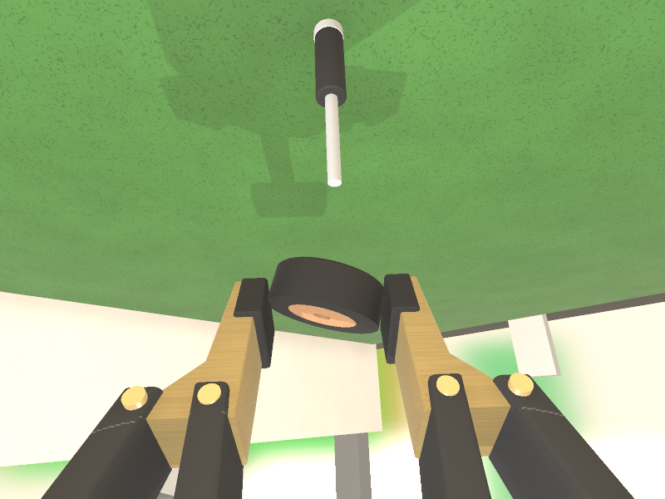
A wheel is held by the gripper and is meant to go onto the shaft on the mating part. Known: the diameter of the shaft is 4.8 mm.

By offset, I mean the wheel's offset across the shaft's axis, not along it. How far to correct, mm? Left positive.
-2.3 mm

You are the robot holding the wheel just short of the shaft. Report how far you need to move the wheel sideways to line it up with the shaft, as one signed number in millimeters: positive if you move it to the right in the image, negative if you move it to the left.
+2.3 mm

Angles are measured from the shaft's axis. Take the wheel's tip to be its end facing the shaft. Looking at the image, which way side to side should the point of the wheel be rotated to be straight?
Left

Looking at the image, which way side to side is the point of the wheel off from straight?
Right
